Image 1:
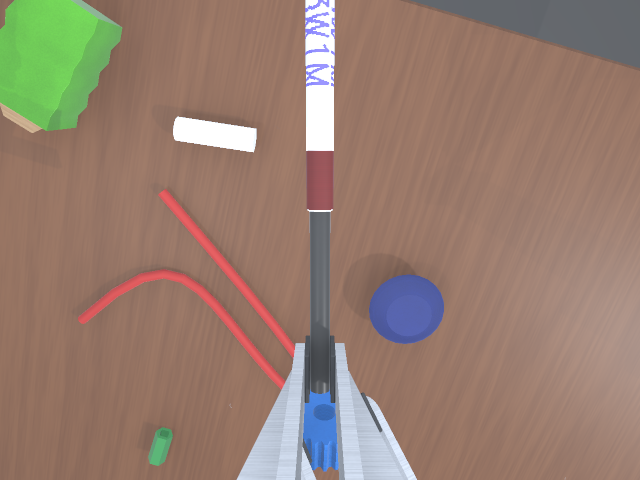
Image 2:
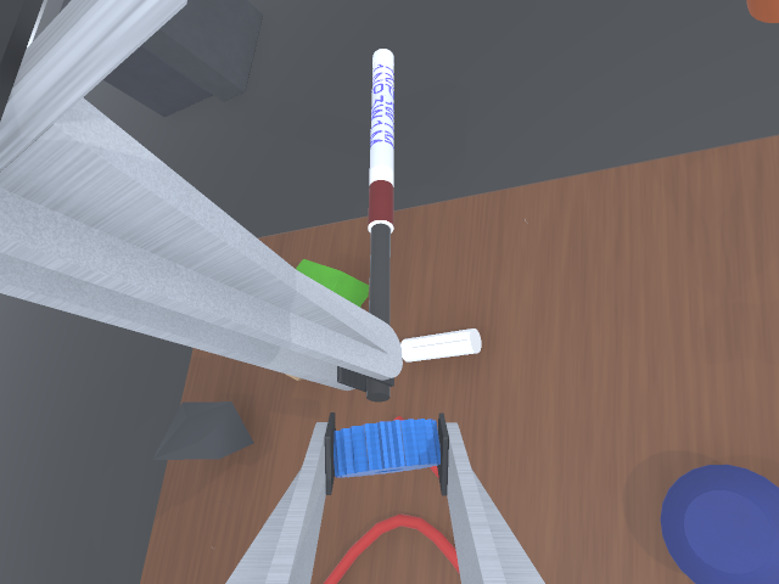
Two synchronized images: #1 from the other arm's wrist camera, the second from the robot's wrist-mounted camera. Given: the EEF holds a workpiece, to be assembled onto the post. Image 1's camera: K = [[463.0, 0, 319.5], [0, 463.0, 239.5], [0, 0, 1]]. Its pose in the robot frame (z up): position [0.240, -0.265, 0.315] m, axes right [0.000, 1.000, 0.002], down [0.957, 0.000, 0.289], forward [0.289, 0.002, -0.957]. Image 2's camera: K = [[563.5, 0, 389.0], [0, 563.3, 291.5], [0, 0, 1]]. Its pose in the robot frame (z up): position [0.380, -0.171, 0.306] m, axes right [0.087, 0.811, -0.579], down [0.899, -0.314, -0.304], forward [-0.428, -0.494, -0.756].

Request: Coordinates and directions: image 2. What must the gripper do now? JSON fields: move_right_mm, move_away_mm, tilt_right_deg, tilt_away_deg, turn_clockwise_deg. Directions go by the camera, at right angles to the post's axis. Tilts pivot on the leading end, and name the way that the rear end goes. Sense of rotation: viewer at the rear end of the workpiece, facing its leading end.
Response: {"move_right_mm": -1.9, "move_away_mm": 0.0, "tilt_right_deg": -7, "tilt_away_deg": -12, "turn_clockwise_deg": 0}

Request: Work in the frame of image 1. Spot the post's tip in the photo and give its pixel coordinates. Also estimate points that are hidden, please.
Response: (320, 389)

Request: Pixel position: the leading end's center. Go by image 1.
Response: (324, 412)

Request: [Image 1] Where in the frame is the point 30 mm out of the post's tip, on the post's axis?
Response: (320, 467)

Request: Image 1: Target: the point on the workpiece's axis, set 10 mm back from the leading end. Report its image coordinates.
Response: (323, 433)

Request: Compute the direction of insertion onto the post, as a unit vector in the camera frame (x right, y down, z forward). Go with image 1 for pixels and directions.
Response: [0.00, -0.99, -0.14]

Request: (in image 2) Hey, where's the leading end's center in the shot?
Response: (384, 428)

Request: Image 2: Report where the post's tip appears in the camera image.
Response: (378, 397)

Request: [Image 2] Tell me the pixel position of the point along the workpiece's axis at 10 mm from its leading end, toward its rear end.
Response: (388, 464)

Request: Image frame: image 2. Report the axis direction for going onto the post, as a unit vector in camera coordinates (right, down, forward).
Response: [0.00, -0.84, 0.54]

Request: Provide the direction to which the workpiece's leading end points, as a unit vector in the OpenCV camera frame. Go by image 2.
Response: [-0.12, -0.93, 0.34]

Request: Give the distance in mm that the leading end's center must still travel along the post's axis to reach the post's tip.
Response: 9.2 mm

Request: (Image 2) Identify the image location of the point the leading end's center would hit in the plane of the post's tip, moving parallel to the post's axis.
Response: (384, 397)

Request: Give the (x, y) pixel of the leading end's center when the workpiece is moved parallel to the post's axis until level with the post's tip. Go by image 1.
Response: (324, 387)

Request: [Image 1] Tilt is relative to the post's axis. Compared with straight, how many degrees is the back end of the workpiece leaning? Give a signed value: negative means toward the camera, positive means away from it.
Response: +14°

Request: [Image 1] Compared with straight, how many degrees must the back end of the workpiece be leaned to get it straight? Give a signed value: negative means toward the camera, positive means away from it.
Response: -14°
